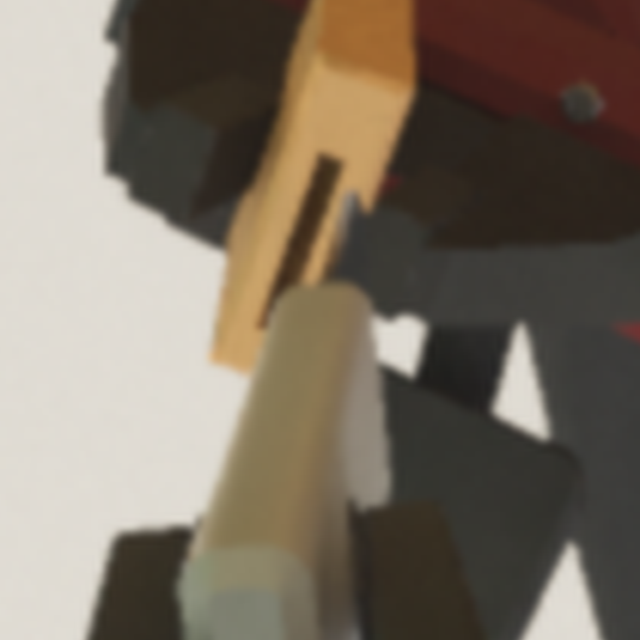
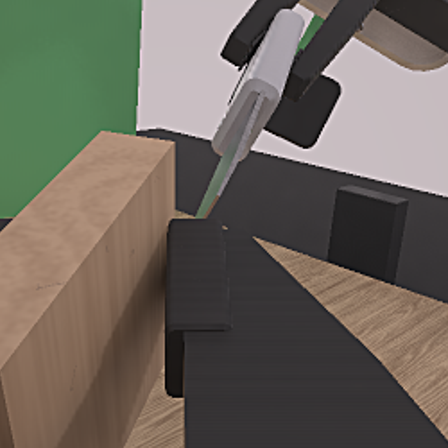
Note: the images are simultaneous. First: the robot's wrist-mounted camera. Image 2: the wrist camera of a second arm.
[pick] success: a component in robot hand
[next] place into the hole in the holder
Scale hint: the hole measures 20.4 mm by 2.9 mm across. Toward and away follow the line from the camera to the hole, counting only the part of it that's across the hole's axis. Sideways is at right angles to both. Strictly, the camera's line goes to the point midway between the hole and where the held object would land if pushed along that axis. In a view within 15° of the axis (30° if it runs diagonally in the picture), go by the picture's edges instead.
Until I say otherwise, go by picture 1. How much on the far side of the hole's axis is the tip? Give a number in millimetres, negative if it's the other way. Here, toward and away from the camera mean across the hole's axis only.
-3.8
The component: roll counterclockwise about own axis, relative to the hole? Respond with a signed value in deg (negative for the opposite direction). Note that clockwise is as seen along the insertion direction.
25
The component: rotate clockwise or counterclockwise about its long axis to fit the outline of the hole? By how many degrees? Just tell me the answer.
Clockwise, 25°
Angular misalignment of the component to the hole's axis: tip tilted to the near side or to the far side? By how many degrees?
Far side, 1°
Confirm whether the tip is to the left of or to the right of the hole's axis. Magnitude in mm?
Right, 6.8 mm
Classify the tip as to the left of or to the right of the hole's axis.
Right
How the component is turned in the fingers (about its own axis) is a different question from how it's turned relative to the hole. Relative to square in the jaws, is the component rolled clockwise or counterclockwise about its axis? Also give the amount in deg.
0°
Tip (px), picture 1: [366, 260]
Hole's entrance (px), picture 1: [300, 245]
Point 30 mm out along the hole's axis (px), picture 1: [290, 345]
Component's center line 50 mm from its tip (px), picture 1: [321, 441]
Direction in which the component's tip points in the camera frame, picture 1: [0.03, -0.43, 0.90]
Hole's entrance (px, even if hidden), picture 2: [142, 231]
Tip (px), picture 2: [204, 217]
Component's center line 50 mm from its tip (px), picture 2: [251, 104]
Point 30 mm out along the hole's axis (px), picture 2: [200, 145]
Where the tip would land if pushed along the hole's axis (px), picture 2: [176, 268]
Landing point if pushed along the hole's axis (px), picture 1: [367, 214]
